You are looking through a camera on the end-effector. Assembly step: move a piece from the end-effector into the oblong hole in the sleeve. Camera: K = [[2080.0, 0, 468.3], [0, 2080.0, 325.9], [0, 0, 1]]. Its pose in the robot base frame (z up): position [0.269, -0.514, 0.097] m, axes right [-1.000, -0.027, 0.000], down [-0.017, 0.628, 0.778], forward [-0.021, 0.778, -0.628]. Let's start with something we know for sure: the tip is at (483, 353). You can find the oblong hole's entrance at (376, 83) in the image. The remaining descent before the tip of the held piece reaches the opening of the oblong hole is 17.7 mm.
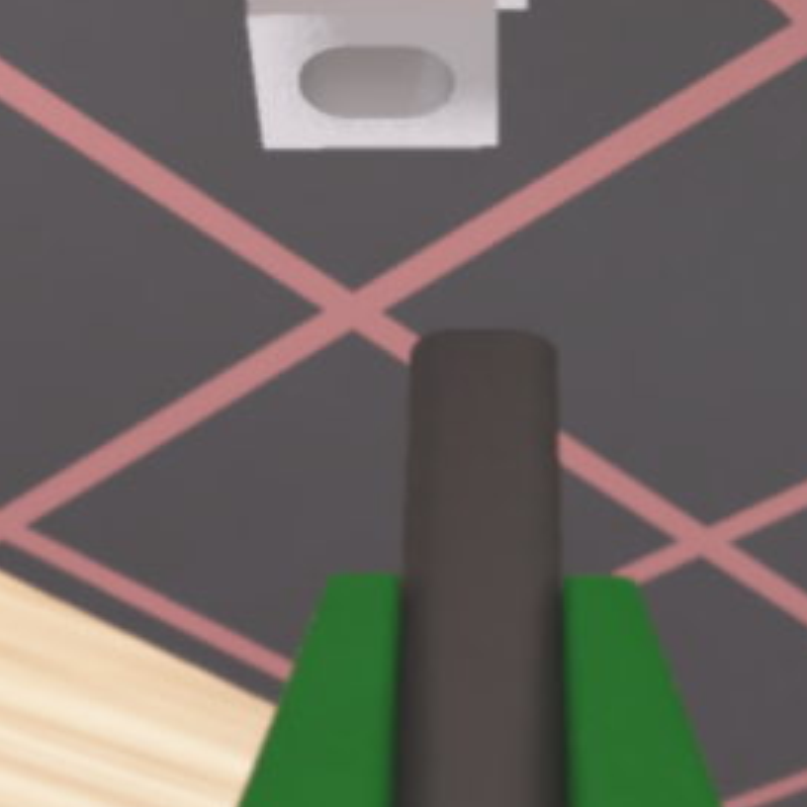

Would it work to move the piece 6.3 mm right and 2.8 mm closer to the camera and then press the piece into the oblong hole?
No. That move goes the wrong way. Move the piece 6.3 mm left and 2.8 mm closer to the camera. Then guide it straight in.
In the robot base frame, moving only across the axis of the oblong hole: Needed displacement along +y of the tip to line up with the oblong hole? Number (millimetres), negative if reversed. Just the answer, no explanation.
-2.8
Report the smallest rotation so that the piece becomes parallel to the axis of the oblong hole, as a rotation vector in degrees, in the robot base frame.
[1, -1, 0]
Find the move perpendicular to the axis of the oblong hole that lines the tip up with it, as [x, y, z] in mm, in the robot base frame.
[6.3, -2.8, 0.0]
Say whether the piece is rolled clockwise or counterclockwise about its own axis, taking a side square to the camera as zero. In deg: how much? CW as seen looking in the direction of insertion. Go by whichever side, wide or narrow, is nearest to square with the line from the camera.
0.0°
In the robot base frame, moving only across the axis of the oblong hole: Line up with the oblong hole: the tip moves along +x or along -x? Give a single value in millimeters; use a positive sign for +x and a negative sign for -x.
6.3
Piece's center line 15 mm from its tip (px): (481, 594)
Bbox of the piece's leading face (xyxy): [410, 326, 556, 379]
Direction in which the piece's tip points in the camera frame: [0.01, -0.79, 0.61]
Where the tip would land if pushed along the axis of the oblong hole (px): (482, 119)
